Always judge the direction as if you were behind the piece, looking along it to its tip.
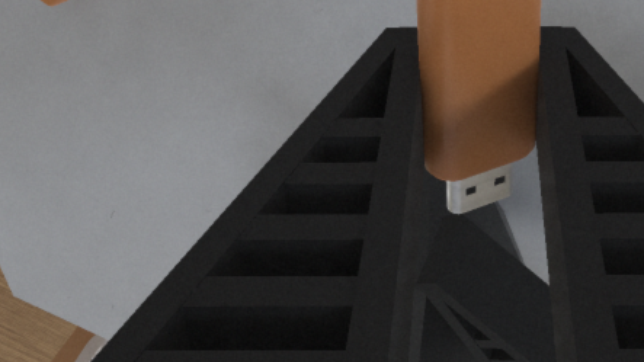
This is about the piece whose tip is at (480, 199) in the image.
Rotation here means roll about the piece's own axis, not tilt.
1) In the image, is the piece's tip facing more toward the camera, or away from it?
away
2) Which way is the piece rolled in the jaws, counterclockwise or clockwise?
counterclockwise
